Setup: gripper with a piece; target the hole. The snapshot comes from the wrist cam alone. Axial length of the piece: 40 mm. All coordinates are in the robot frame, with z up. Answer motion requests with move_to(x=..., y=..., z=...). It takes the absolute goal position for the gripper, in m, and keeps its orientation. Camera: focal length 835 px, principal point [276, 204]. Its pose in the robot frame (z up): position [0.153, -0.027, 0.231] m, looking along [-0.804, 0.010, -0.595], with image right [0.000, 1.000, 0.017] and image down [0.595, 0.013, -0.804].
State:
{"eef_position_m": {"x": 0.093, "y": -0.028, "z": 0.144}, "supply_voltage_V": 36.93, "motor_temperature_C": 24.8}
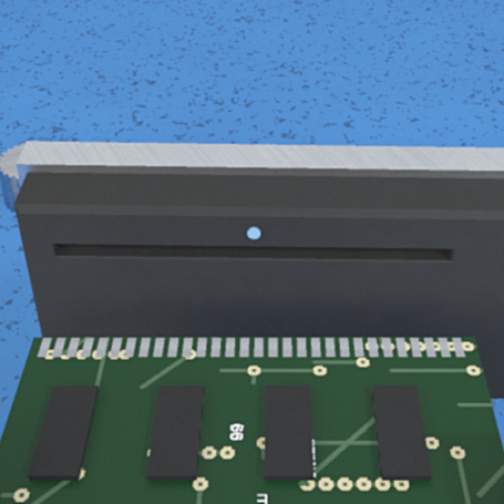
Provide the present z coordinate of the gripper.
0.144 m
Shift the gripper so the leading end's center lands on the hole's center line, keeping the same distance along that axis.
move_to(x=0.093, y=-0.028, z=0.145)
